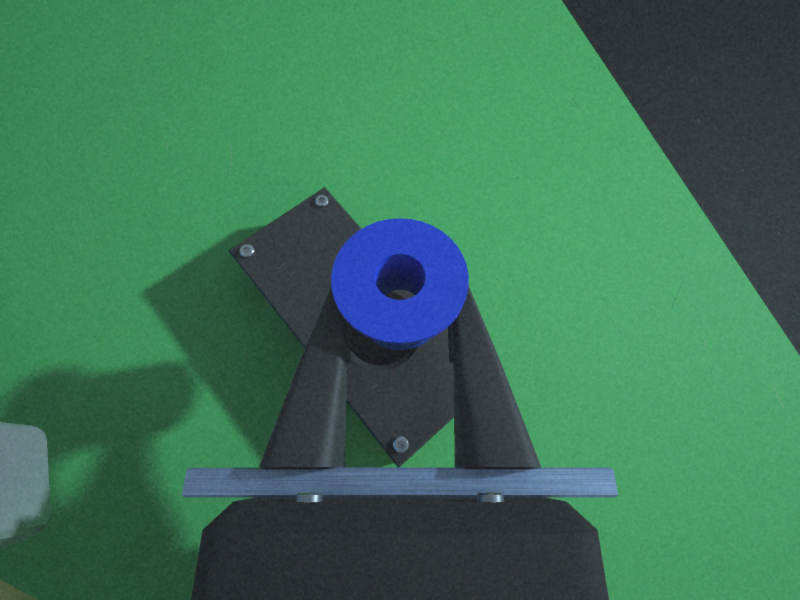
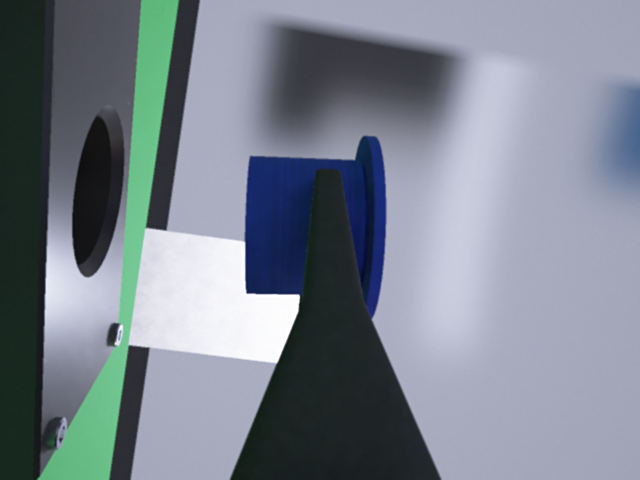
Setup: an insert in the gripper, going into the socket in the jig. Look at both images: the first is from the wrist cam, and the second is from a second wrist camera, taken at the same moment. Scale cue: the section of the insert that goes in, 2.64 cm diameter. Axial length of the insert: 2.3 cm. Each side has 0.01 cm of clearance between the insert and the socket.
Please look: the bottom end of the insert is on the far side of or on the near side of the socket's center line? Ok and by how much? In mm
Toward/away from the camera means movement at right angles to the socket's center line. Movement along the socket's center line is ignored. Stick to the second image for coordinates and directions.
4.9 mm to the far side

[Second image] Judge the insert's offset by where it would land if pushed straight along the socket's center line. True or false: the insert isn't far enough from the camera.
False

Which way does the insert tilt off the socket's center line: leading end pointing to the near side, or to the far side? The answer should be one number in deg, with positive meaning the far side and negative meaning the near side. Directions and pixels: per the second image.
1.6

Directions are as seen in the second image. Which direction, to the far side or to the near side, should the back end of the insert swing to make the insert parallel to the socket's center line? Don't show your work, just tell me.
Far side

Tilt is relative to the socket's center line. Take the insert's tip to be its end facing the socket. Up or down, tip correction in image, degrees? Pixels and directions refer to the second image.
Up 6.4°

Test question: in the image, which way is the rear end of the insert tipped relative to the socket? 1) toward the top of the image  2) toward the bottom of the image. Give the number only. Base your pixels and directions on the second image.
1

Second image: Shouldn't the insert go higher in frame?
Yes
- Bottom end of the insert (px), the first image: [400, 309]
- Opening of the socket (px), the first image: [380, 328]
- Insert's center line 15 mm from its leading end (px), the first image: [400, 289]
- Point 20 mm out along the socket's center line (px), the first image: [382, 314]
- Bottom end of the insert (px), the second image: [248, 225]
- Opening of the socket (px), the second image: [101, 192]
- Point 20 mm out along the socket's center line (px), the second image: [213, 208]
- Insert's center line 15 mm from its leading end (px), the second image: [326, 227]
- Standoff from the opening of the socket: 26.5 mm
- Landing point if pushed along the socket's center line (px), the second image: [107, 205]
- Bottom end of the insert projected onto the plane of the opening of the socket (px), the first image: [394, 328]
